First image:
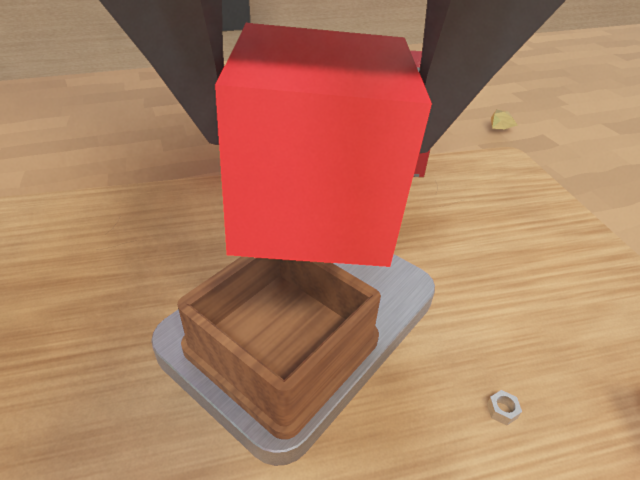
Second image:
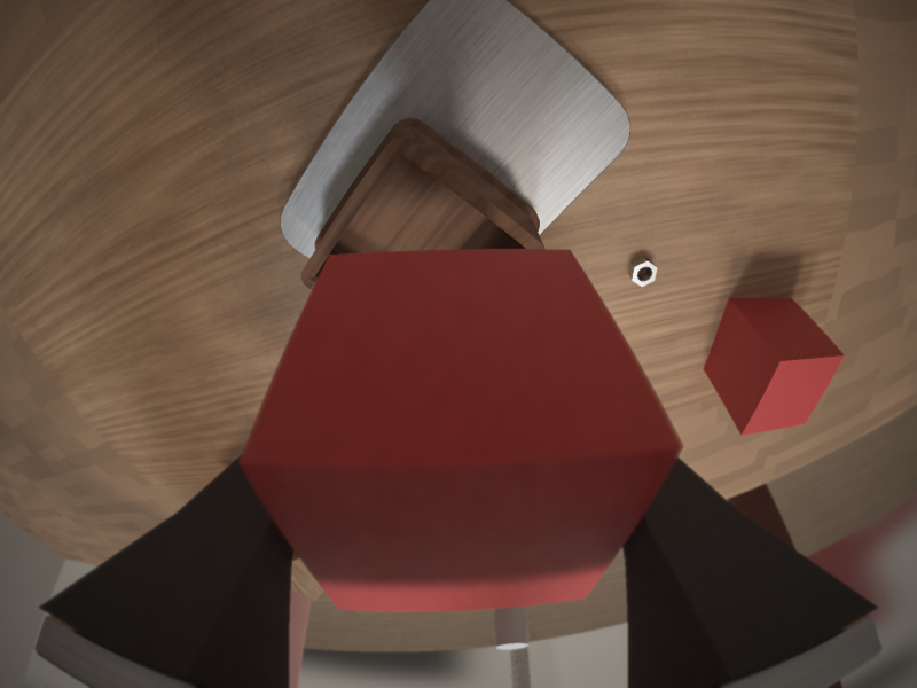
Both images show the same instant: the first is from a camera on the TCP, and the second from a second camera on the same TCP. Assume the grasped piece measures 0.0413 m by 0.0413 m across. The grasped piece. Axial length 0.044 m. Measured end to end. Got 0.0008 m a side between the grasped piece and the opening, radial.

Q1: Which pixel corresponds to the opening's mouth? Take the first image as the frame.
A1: (281, 298)

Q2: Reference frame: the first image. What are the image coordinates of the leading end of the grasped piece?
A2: (311, 211)

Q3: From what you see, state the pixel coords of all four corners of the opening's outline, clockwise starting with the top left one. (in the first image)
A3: (189, 302), (278, 239), (369, 295), (284, 378)

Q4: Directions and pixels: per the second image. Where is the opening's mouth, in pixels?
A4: (418, 264)

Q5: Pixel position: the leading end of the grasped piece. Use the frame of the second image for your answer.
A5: (451, 348)

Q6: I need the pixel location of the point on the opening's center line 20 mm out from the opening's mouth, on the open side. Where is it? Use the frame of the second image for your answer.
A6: (412, 304)

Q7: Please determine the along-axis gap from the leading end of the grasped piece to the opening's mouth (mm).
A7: 37.0 mm

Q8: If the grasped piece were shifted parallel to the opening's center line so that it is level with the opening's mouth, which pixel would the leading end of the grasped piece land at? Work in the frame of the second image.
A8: (453, 261)

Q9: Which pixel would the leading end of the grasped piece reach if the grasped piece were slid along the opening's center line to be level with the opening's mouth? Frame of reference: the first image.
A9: (308, 298)

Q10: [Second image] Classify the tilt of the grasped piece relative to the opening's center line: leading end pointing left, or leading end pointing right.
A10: left

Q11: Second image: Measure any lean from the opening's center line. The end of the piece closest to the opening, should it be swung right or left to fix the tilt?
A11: It should be swung right.

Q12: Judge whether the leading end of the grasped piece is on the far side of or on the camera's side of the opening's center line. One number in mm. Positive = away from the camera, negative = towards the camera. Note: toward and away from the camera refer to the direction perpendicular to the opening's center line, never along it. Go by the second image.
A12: -1.8

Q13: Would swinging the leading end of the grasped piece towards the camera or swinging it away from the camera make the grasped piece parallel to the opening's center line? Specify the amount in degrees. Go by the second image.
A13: towards, 1.2 degrees

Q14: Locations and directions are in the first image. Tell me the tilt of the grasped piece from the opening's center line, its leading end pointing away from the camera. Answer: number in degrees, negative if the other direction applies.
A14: -0.8
